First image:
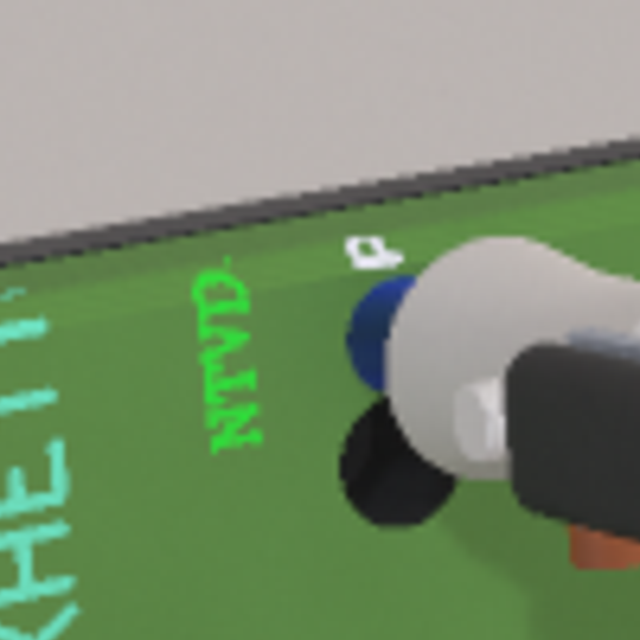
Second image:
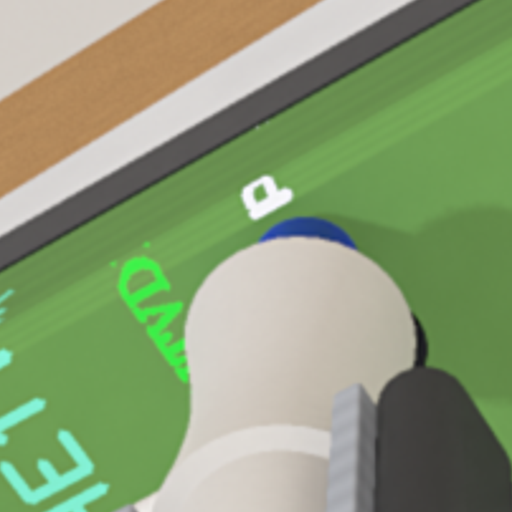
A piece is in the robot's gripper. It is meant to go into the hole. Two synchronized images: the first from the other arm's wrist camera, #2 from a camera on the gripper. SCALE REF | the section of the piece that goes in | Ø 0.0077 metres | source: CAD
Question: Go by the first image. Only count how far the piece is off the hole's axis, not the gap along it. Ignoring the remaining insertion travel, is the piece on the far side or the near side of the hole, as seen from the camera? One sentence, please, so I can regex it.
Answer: It is on the near side.
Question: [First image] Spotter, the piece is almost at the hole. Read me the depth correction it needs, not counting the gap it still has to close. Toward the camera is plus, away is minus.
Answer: -3.2 mm
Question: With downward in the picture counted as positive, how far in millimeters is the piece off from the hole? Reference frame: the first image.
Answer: -7.7 mm
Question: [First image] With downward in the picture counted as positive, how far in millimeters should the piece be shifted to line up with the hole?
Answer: +7.7 mm
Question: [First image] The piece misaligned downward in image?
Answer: No
